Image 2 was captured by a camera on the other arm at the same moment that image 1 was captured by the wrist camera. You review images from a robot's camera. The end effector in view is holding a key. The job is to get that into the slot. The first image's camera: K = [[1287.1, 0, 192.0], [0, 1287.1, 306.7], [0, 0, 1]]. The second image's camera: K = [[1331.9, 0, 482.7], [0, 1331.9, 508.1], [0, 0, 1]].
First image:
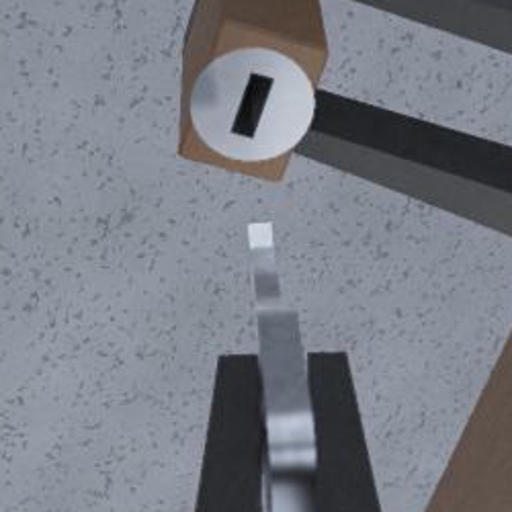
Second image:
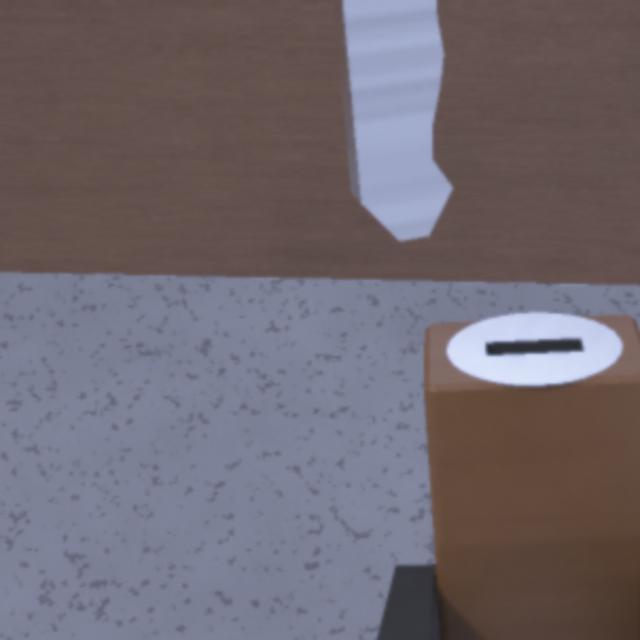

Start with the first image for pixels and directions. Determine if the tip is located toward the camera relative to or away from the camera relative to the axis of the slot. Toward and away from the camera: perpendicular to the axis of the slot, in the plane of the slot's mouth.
Away
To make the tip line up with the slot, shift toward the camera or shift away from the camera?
Toward
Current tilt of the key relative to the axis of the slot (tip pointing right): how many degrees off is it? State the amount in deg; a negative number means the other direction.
-2
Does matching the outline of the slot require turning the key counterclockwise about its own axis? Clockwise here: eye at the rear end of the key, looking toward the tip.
No
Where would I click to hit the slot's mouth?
(252, 105)
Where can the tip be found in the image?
(258, 232)
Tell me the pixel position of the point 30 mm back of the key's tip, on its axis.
(282, 427)
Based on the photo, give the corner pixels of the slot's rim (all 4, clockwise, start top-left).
(250, 71), (274, 78), (253, 138), (229, 132)
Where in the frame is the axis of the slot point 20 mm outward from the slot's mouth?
(257, 203)
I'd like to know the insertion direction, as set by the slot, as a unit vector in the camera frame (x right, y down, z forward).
[0.01, -0.57, 0.82]
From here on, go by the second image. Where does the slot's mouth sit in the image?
(534, 347)
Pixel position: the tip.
(409, 232)
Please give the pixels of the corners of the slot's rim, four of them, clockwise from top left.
(485, 342), (581, 338), (584, 352), (486, 356)
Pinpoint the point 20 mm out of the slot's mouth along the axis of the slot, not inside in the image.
(528, 68)
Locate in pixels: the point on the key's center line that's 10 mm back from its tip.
(398, 83)
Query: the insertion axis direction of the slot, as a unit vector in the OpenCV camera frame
[0.04, 0.86, 0.51]
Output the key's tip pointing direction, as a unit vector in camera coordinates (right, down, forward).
[0.04, 0.84, 0.54]
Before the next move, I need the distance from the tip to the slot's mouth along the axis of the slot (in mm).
10 mm
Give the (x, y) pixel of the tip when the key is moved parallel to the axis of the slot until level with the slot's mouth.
(418, 371)
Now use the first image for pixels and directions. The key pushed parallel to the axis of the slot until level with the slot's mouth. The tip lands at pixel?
(255, 182)
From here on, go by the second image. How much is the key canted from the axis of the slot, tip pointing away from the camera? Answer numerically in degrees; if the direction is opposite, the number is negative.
+2
